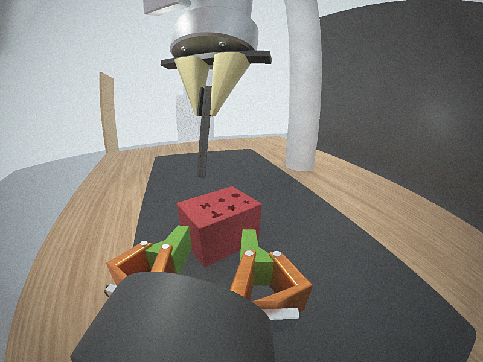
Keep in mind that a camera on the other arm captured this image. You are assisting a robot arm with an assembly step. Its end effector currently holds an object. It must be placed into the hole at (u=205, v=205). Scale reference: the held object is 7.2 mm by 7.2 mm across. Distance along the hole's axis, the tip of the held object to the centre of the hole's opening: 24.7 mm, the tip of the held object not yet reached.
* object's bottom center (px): (201, 177)
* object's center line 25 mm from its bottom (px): (203, 148)
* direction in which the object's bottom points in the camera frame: [-0.09, 0.98, 0.19]
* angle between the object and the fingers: 0°
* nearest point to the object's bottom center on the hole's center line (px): (204, 180)
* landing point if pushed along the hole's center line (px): (203, 201)
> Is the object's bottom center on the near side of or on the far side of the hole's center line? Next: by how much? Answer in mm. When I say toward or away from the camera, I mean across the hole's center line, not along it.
7 mm to the far side
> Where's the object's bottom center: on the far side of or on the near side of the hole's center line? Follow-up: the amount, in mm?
7 mm to the far side
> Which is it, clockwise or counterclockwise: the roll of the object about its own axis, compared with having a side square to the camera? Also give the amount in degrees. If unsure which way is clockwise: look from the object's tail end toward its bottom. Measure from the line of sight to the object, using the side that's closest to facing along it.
Can't tell exactly from this view: probably between 21° clockwise and 37° counterclockwise. I'd look again from closer, or from another side.
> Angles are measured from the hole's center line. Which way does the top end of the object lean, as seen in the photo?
Right
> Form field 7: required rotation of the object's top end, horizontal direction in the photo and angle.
Left, 6°
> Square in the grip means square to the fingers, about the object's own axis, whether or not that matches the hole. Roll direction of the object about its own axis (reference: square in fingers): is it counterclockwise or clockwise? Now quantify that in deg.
Can't tell exactly from this view: somewhere between 12° counterclockwise and 69° counterclockwise. I'd look again from closer, or from another side.
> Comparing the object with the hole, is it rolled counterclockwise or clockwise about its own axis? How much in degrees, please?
Unclear from this view: probably between 72° clockwise and 15° clockwise. I'd look again from closer, or from another side.
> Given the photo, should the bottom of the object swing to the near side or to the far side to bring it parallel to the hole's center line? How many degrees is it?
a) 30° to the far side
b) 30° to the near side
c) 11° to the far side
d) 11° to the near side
c
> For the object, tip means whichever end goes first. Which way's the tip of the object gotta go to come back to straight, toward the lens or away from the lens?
Away
